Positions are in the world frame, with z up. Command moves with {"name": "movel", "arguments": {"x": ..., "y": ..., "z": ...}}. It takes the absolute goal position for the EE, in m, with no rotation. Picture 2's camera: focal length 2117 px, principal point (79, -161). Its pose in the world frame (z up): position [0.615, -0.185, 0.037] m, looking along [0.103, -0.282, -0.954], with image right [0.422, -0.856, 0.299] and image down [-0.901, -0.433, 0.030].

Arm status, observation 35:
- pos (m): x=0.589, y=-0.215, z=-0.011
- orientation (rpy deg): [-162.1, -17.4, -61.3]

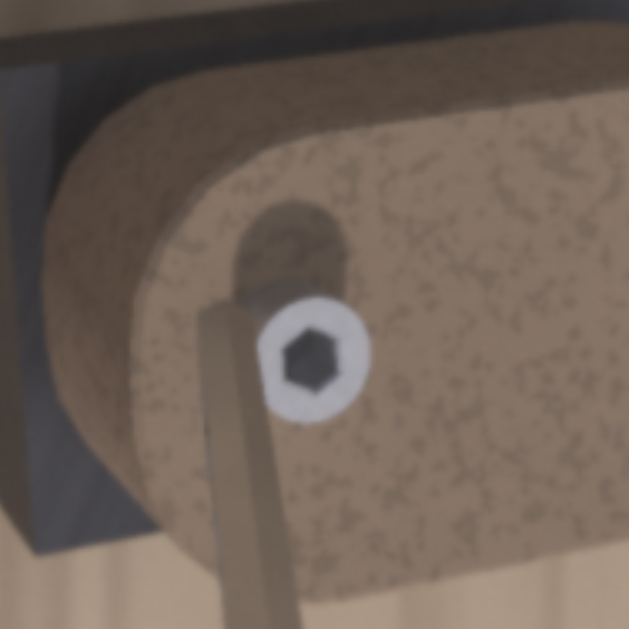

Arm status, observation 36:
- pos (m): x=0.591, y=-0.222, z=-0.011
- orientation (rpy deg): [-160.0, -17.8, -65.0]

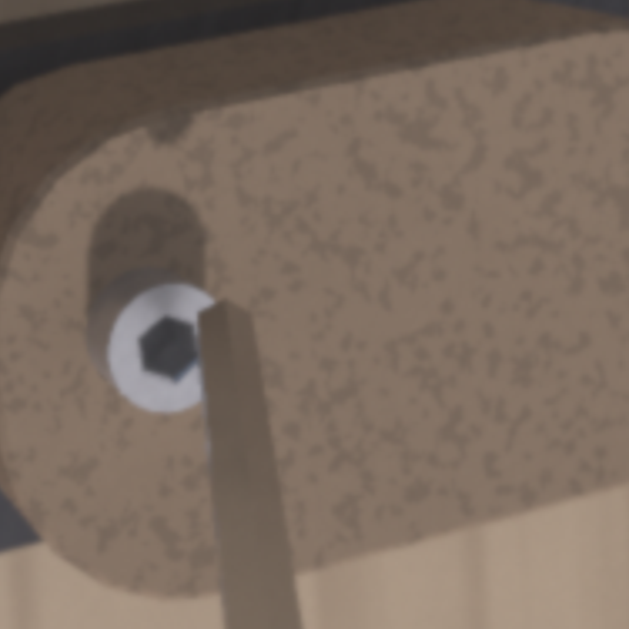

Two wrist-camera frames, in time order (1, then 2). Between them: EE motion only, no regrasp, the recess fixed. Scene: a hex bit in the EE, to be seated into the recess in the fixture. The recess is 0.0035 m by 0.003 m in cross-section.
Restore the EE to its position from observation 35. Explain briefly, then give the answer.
Now at x=0.591, y=-0.222, z=-0.011
Move by x=-0.002, y=0.007, z=0.000
x: 0.591 - 0.002 = 0.589
y: -0.222 + 0.007 = -0.215
z: -0.011 + 0.000 = -0.011
So: {"name": "movel", "arguments": {"x": 0.589, "y": -0.215, "z": -0.011}}

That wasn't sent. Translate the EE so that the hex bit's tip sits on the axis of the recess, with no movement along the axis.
{"name": "movel", "arguments": {"x": 0.589, "y": -0.222, "z": -0.011}}
